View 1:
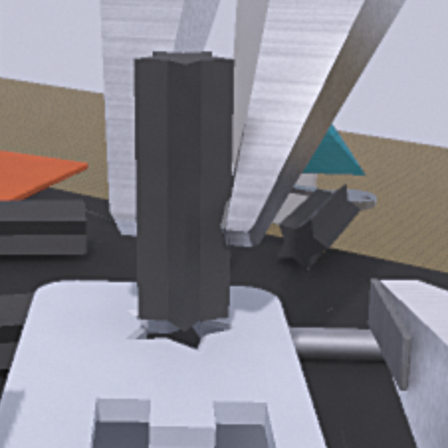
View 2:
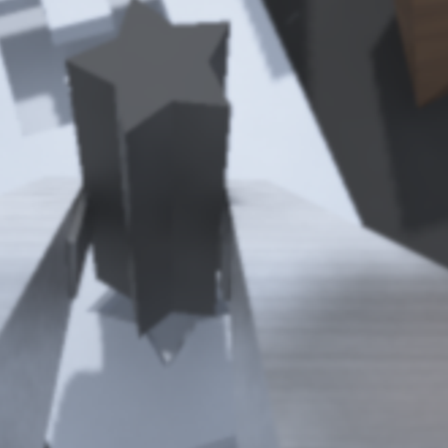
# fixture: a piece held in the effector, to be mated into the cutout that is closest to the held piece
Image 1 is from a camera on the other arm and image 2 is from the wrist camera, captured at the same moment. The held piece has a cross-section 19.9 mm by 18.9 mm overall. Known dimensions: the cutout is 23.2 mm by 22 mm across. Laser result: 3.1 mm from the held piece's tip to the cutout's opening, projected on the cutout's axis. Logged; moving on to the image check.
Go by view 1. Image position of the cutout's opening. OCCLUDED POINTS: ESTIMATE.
(177, 325)

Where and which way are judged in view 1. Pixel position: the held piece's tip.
(183, 312)

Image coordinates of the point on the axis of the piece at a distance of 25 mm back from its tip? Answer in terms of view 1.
(183, 204)

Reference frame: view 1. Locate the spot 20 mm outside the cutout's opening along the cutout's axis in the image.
(181, 240)

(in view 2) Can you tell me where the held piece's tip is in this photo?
(161, 280)

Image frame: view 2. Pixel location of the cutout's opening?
(169, 287)

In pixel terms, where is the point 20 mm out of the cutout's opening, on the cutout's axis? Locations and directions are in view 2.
(162, 228)

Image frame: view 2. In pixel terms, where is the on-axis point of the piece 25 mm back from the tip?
(160, 199)

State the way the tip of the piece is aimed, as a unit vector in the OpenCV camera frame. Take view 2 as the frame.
[-0.01, 0.52, 0.85]

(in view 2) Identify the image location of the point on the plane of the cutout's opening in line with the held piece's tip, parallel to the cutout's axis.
(162, 289)

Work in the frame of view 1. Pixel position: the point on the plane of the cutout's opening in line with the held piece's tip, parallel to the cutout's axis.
(182, 325)

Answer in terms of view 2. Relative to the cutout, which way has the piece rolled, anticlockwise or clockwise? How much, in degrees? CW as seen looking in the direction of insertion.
17.8° clockwise

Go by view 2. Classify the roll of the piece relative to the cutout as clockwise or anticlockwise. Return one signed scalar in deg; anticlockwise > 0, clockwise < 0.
-17.8

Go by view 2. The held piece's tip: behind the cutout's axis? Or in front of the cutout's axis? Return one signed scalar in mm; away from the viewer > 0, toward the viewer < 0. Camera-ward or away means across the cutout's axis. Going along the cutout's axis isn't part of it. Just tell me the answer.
-0.1

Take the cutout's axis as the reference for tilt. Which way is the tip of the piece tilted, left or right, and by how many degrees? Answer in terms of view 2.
Left, 2.4 degrees

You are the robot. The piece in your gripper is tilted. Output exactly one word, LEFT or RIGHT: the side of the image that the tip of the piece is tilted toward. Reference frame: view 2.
LEFT

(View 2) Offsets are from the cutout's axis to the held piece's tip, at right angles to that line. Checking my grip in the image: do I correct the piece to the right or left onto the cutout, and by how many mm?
Right, 1.0 mm
